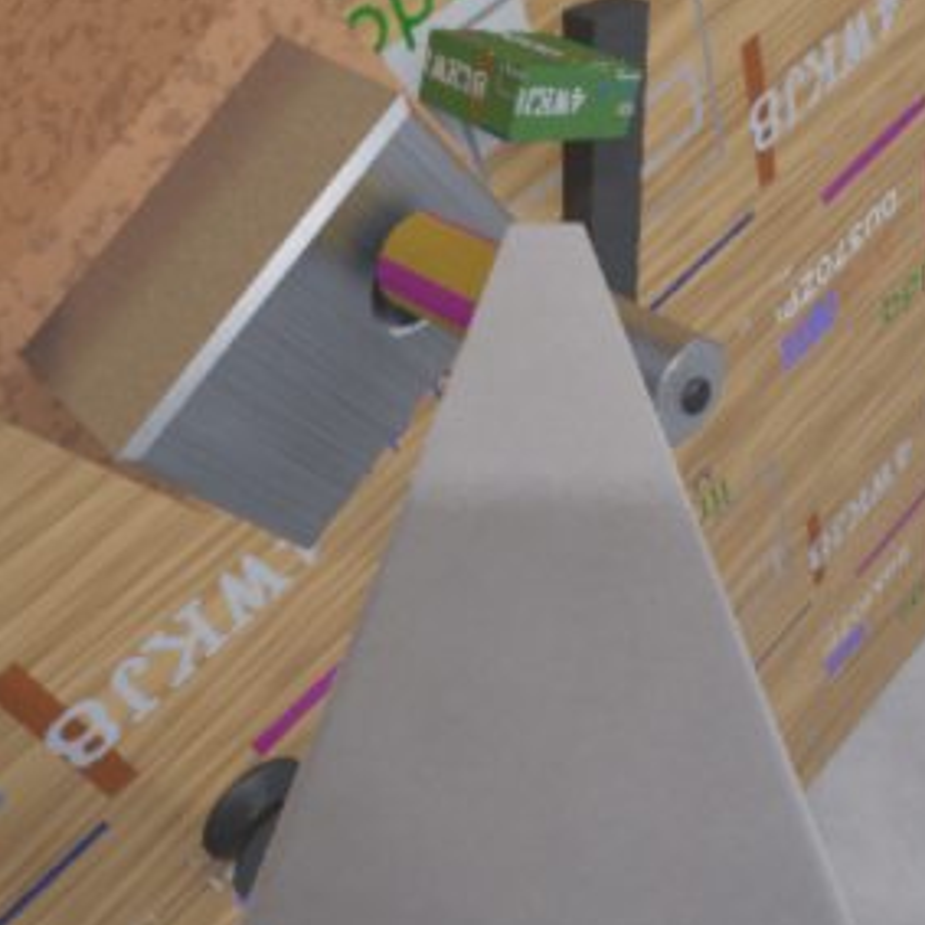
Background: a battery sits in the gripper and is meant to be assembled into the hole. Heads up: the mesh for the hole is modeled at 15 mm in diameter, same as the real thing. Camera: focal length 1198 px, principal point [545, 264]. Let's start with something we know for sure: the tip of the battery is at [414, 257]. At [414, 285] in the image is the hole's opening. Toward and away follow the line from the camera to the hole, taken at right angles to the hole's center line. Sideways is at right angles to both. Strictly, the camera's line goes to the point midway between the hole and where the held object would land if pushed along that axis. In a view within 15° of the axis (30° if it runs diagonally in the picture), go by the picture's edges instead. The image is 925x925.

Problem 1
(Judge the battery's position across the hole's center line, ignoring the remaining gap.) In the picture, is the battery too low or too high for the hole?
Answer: It's too high in the picture.

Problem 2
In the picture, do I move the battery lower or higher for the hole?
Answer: Move it lower in the picture.

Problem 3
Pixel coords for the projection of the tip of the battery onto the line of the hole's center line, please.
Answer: [429, 294]

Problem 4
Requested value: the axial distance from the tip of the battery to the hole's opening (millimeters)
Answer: 4

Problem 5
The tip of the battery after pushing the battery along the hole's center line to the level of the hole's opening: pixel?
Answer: [399, 248]

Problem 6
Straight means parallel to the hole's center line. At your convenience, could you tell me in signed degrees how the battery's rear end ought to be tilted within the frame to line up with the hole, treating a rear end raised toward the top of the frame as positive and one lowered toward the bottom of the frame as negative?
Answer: -4.0°

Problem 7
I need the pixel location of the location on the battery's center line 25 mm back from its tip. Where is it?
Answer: [540, 319]

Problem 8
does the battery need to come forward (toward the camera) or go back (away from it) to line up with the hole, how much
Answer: back, 7 mm

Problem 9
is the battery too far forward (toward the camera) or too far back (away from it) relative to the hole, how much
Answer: too far forward, 7 mm

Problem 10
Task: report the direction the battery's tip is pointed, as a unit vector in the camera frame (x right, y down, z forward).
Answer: [-0.73, -0.33, 0.61]

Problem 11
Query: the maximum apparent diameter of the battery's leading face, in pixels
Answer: 99

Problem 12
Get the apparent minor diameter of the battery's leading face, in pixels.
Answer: 67

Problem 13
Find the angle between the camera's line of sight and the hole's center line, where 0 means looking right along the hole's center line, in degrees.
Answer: 47.0

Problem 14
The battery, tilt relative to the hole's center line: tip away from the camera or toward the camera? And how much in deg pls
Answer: 0.5° toward
